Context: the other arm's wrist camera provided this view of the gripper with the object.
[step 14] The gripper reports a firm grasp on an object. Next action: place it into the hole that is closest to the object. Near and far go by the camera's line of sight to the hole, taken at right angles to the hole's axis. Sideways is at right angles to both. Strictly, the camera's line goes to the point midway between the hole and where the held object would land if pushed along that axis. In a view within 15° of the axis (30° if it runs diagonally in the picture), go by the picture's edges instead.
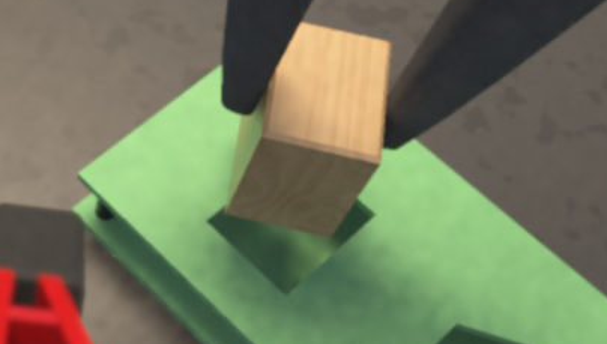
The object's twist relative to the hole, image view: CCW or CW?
CCW
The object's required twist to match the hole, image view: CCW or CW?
CW
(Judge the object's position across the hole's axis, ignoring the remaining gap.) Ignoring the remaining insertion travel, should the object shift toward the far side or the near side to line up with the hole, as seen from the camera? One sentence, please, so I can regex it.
It should shift toward the near side.
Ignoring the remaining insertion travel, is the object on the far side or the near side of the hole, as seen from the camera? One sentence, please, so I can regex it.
It is on the far side.
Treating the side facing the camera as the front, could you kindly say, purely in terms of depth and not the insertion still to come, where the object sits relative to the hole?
Behind it
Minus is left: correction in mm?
6 mm
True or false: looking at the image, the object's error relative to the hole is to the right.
False
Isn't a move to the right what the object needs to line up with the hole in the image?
Yes
